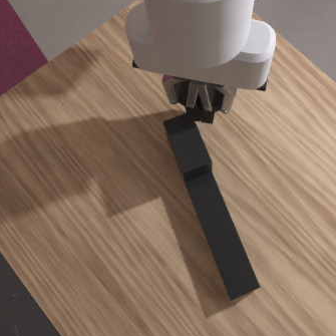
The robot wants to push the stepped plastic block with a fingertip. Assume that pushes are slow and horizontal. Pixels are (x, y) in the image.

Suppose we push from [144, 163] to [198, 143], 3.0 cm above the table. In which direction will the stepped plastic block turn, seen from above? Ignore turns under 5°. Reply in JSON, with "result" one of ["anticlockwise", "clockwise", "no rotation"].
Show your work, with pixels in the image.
In the image, it goes mostly right.
The center of mass is at [201, 185].
The push's line passes above the center of mass.
Pushing right, above the center of mass, turns it clockwise.
Answer: {"result": "clockwise"}
